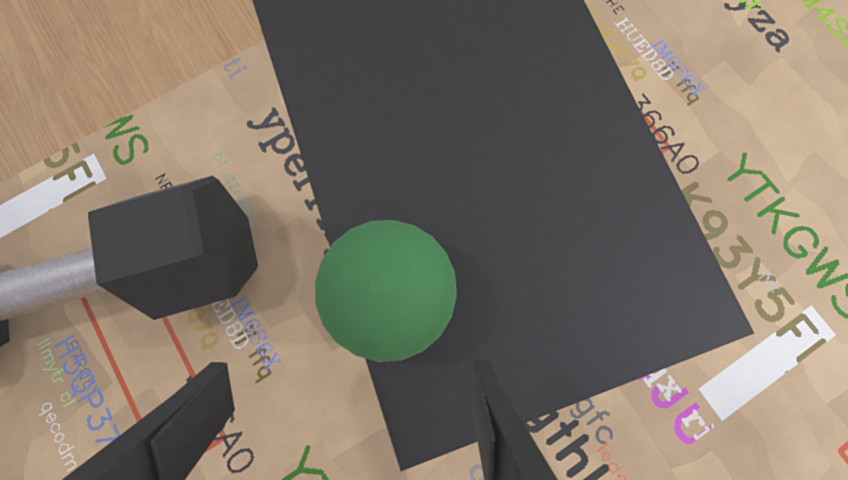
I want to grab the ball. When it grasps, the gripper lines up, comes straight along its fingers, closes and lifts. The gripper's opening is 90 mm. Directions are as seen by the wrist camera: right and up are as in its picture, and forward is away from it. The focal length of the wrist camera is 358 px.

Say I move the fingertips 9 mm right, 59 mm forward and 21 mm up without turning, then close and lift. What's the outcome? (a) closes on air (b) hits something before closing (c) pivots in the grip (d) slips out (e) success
e

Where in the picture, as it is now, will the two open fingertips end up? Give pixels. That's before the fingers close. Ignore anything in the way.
[307, 302] and [474, 301]

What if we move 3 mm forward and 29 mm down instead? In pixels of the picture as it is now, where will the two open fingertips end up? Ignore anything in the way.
[235, 458] and [471, 457]

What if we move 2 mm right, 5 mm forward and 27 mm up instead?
[243, 310] and [475, 309]

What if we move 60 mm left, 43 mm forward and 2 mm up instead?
[157, 346] and [338, 345]

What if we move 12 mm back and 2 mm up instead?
[212, 395] and [476, 394]
